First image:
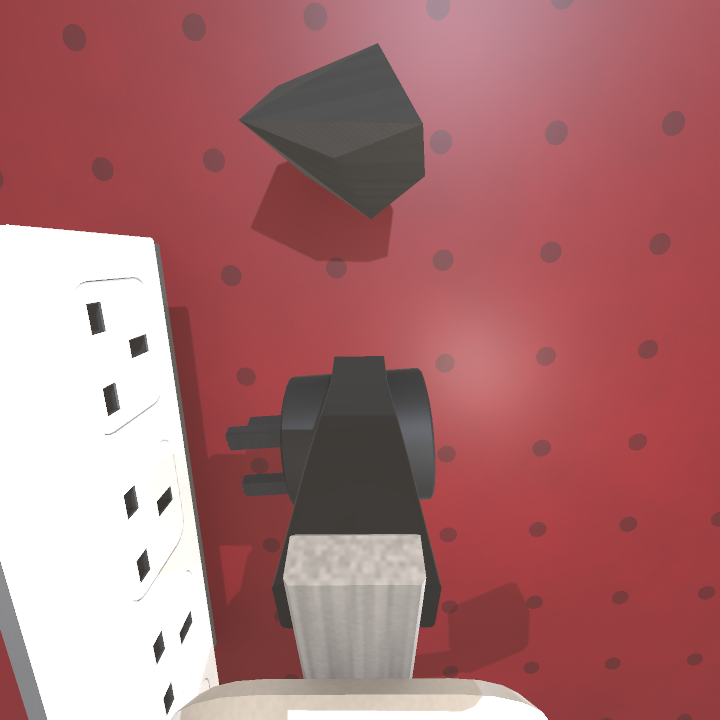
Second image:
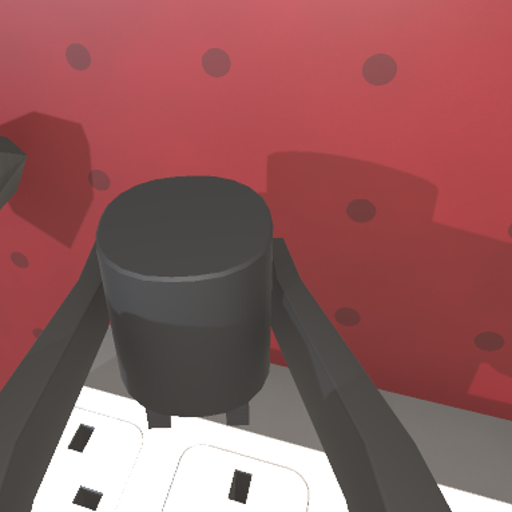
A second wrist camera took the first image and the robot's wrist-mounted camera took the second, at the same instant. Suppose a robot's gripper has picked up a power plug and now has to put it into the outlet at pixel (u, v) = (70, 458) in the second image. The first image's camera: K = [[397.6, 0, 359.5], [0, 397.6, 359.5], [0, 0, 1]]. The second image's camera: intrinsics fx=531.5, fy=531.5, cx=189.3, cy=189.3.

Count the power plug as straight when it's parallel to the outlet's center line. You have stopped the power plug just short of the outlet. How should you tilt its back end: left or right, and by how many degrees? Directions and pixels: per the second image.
Right, 3°
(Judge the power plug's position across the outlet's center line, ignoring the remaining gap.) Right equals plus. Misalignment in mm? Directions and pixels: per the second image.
41.1 mm
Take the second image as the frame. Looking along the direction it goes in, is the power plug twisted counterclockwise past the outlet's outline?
Yes.
